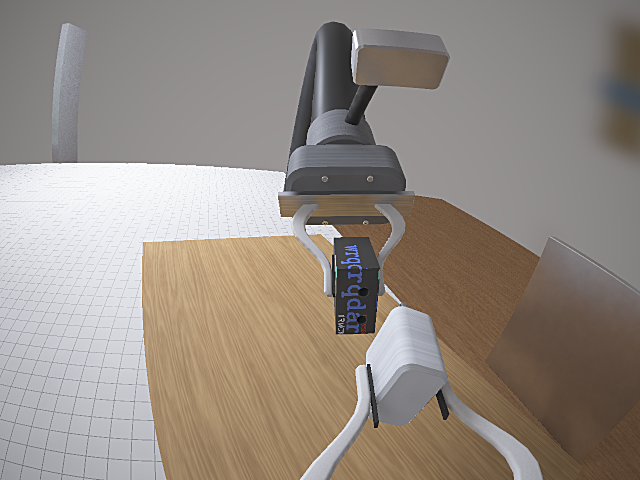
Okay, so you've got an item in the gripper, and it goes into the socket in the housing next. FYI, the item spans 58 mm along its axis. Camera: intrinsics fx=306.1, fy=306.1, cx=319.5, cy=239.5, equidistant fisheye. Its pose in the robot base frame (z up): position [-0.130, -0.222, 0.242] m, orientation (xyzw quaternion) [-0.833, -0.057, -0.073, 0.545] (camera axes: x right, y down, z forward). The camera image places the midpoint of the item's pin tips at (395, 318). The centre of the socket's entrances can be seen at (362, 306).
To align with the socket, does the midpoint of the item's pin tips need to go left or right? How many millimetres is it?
left, 15.9 mm

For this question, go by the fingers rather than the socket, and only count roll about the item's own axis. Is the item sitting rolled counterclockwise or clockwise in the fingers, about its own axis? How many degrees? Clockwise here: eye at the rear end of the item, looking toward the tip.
clockwise, 21°

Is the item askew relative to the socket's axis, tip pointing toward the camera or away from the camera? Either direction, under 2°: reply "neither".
away

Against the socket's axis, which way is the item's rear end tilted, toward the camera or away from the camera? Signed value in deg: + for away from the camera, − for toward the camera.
-3

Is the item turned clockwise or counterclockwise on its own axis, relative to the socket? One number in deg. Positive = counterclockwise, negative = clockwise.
-21

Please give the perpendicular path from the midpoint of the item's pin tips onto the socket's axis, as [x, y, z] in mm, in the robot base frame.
[-17.2, -0.1, -1.5]

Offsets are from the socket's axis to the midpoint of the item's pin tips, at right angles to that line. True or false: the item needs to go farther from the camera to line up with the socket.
False

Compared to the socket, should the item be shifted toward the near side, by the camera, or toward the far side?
Toward the near side, 6.8 mm.

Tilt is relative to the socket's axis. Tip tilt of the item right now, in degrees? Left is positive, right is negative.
-6°

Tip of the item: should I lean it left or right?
Left.

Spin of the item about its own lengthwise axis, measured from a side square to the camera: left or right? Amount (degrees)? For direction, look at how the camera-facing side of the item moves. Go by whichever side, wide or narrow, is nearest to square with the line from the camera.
right, 33°
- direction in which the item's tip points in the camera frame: [0.13, -0.36, 0.92]
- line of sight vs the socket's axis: 35°

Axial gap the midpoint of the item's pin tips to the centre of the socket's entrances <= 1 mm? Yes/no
no
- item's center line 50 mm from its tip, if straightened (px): (417, 386)
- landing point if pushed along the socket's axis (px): (392, 308)
